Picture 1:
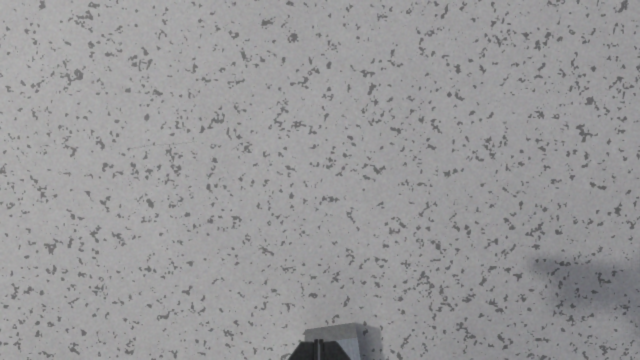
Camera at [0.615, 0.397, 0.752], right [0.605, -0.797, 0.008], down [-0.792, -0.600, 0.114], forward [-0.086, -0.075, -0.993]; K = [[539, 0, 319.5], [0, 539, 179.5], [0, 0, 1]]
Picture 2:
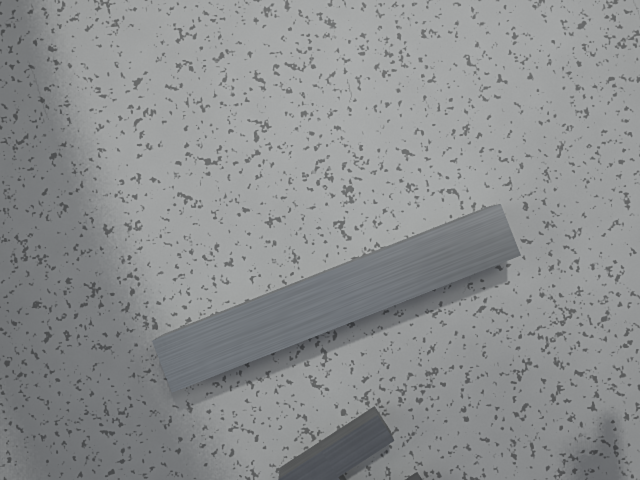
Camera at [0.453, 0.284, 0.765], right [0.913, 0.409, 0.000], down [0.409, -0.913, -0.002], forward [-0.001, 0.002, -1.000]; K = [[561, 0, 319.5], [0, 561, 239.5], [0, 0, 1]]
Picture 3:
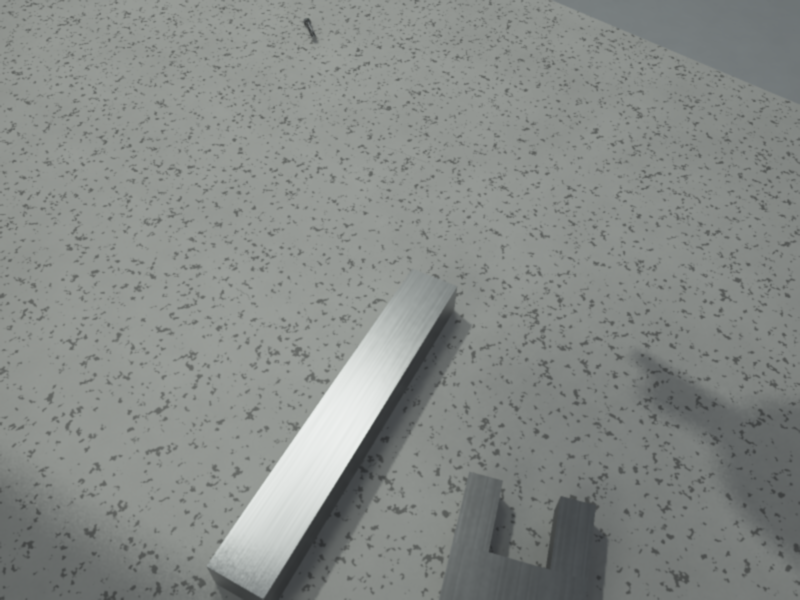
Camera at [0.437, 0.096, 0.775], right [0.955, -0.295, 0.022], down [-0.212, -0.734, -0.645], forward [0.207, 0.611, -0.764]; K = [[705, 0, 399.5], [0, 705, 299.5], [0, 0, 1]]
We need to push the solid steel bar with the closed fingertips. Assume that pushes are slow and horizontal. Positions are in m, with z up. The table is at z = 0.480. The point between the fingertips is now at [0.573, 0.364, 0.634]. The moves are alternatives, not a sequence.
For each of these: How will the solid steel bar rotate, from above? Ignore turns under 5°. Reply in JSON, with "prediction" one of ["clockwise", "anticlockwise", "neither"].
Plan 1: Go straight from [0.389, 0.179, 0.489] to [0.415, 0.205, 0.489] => {"prediction": "neither"}
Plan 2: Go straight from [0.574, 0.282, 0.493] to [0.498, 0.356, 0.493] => {"prediction": "anticlockwise"}
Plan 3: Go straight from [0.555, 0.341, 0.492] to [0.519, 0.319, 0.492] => {"prediction": "neither"}
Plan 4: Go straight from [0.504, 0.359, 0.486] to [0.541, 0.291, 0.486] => {"prediction": "clockwise"}
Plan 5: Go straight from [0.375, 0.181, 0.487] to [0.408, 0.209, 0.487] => {"prediction": "neither"}
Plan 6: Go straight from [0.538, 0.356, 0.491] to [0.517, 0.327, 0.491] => {"prediction": "neither"}
